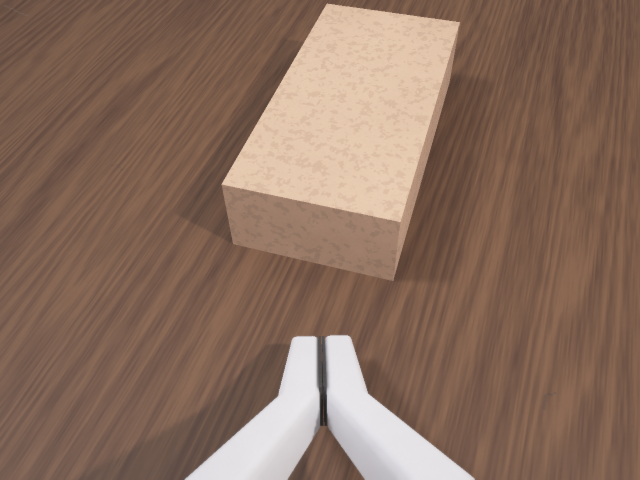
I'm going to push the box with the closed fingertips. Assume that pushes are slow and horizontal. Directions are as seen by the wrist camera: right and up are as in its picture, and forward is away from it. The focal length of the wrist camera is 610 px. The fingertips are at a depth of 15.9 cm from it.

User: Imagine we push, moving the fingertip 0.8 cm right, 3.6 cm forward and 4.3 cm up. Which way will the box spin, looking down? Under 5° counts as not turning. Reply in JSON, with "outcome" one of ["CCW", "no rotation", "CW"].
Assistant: {"outcome": "no rotation"}
